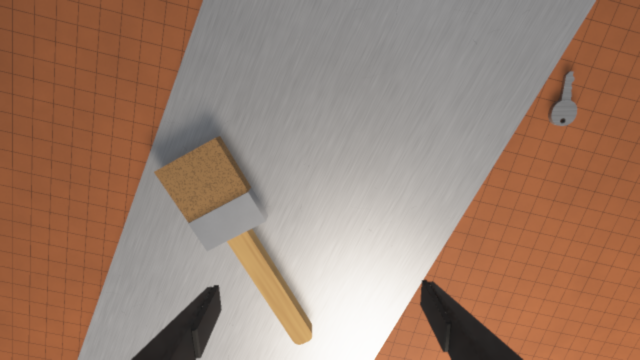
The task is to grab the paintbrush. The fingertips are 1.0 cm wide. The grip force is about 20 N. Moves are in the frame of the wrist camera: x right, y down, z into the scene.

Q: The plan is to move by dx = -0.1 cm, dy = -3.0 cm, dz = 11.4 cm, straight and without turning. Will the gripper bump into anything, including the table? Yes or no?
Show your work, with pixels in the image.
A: Path of the gripper's tip: [320, 294] to [318, 194]
Height above the table: 14.5 cm to 2.7 cm
Nothing is in the way.
Answer: No

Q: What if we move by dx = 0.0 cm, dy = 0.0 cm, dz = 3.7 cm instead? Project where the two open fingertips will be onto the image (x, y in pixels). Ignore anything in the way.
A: [244, 268] and [396, 265]

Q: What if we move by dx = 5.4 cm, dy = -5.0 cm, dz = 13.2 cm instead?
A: [346, 167] and [439, 165]

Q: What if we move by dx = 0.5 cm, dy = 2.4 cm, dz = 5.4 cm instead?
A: [262, 306] and [399, 303]

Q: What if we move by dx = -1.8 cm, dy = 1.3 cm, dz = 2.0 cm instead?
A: [192, 312] and [362, 307]

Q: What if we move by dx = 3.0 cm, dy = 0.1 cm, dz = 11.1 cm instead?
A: [313, 242] and [416, 239]

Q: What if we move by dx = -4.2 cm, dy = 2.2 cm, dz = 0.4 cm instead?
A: [109, 353] and [302, 348]
